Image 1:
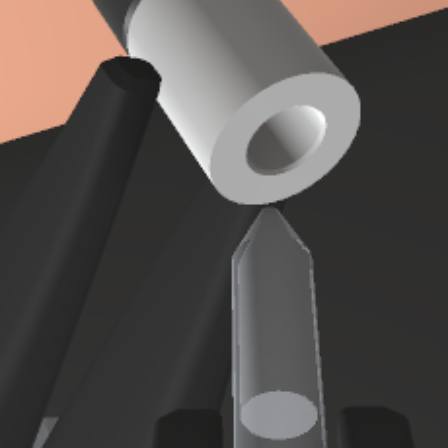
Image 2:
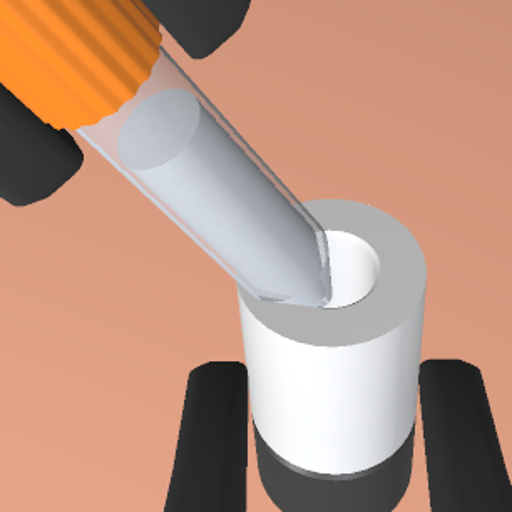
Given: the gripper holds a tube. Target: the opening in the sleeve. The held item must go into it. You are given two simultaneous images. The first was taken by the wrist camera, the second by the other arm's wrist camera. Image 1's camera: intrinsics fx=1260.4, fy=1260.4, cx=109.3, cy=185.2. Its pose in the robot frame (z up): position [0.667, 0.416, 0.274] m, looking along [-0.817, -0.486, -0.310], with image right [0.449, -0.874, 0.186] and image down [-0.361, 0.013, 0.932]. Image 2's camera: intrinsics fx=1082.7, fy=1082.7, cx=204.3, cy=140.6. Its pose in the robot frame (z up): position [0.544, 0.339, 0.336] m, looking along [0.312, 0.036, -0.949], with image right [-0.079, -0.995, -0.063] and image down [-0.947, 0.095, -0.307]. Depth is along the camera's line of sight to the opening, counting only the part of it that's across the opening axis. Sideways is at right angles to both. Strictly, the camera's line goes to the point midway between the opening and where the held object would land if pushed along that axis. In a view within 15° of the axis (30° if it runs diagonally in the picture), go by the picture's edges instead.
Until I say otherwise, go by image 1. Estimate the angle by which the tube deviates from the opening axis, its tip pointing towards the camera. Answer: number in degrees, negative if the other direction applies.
-16
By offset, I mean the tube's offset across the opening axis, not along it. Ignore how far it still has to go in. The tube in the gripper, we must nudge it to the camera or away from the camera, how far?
To the camera, 3 mm.
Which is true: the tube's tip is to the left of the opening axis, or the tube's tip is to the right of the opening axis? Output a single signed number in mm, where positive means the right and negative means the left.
-6
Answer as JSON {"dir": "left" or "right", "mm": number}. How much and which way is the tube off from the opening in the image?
{"dir": "left", "mm": 6}
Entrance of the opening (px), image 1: (286, 141)
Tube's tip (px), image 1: (269, 214)
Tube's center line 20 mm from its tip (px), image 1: (275, 351)
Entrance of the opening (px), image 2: (330, 268)
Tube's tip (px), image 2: (321, 296)
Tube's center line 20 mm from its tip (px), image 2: (211, 183)
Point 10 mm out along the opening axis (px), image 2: (328, 198)
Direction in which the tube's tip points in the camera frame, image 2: [0.51, 0.54, 0.67]
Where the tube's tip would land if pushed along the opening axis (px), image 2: (322, 325)
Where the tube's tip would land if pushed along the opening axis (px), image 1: (251, 188)
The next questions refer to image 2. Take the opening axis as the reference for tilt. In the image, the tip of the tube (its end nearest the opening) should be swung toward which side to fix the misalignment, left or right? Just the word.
left
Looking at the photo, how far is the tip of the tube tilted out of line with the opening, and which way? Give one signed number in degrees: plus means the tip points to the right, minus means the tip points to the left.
25°
